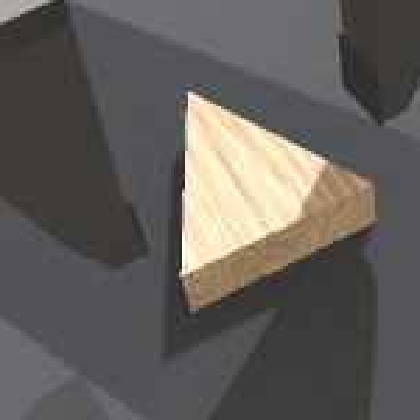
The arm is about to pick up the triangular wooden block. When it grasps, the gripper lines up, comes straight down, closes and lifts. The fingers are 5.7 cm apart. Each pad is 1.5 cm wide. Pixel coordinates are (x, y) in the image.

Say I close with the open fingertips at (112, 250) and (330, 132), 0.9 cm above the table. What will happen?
It's held firmly, and lifts cleanly.
